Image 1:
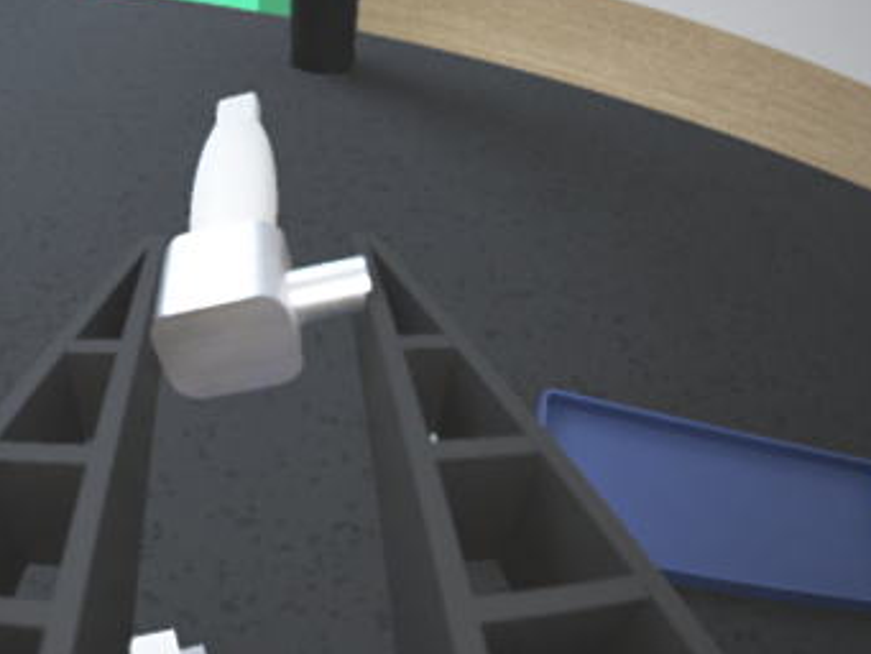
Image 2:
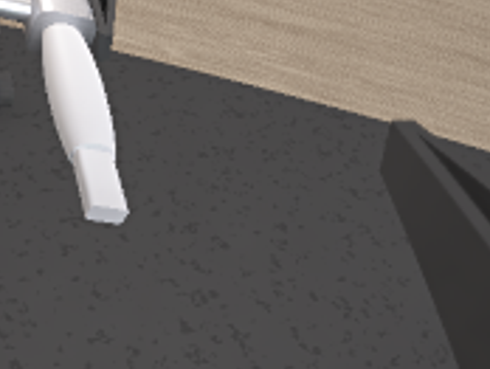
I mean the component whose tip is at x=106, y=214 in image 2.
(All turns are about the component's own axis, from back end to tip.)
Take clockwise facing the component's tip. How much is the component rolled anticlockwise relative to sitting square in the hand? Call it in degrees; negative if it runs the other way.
-14

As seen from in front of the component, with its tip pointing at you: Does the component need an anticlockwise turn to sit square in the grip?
yes

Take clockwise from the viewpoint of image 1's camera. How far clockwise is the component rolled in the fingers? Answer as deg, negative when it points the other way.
-14

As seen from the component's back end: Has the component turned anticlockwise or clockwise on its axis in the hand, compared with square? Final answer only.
anticlockwise
